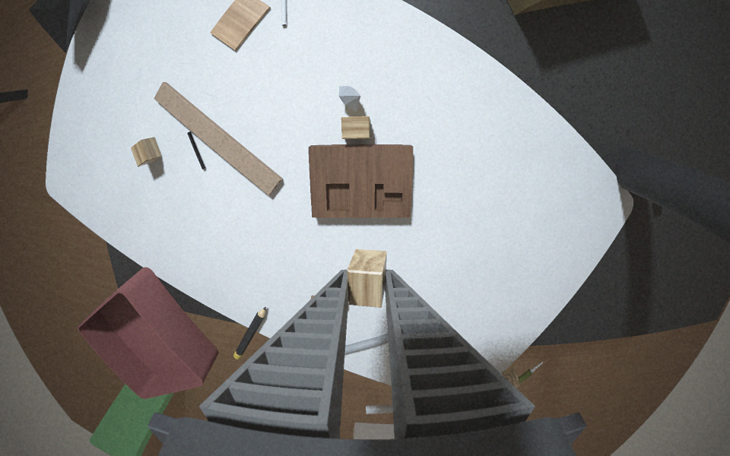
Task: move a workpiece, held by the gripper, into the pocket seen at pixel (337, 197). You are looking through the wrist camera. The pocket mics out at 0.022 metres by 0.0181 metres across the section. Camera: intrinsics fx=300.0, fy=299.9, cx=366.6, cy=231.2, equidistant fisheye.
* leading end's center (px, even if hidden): (371, 266)
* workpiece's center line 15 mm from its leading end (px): (366, 282)
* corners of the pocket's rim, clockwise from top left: (325, 183), (349, 183), (350, 211), (326, 211)
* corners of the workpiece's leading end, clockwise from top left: (357, 249), (385, 251), (384, 282), (357, 279)
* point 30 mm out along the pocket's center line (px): (333, 209)
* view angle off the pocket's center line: 17°
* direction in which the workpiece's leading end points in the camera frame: [0.15, -0.40, 0.90]
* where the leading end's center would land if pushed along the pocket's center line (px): (369, 212)
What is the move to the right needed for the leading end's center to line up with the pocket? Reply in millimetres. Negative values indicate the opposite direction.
-26
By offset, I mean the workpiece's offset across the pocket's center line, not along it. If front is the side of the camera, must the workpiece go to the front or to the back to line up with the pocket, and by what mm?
To the front, 8 mm.
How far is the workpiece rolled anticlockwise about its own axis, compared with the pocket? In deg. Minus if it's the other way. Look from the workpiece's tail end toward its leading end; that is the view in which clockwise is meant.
0
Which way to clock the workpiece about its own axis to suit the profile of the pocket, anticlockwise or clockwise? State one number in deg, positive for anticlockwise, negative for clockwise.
0
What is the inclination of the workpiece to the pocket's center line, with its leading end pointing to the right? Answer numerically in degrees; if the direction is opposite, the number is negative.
8
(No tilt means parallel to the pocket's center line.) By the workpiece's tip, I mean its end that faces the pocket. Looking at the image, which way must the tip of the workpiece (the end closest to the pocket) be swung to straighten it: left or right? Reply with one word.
left
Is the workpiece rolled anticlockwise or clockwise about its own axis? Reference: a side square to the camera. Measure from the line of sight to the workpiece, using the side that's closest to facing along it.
anticlockwise
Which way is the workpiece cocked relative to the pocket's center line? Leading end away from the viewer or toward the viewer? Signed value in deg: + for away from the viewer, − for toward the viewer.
-3
